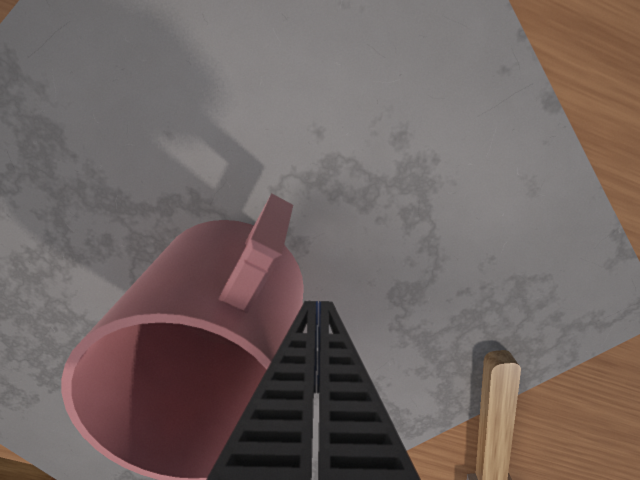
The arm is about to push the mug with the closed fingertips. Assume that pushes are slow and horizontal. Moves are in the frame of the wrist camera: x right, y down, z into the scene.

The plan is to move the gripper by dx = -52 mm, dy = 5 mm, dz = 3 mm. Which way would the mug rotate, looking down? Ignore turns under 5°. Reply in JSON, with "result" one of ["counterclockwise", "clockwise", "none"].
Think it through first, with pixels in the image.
The push goes from [318, 305] to [185, 318].
In the image, it goes mostly left.
The center of mass is at [219, 317]. Projected to the push's height, it's at [197, 368].
The push's line passes above the center of mass.
Pushing left, above the center of mass, turns it counterclockwise.
Answer: {"result": "counterclockwise"}
